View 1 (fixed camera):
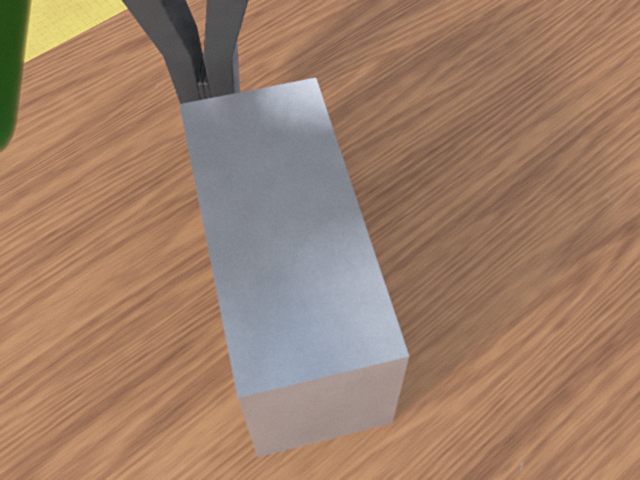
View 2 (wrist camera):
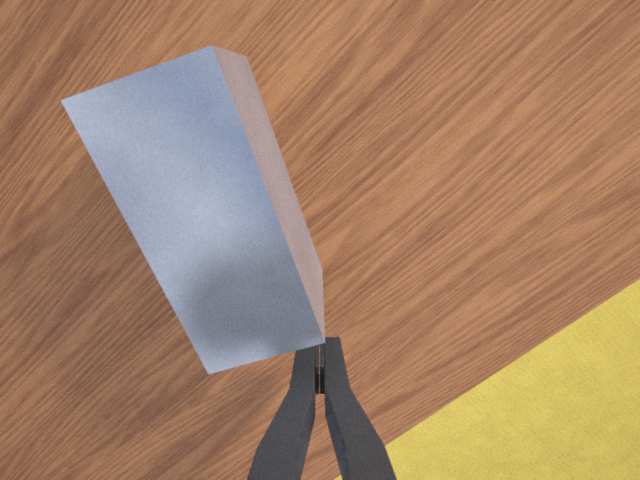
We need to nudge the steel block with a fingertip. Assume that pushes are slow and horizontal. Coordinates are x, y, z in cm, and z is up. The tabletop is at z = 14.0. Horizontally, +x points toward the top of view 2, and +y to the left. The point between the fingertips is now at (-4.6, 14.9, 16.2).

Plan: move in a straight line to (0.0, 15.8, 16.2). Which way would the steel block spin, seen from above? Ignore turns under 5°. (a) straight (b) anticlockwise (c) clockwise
b

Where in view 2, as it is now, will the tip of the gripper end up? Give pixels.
(295, 253)

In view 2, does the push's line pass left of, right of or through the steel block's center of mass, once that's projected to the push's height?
Right of it
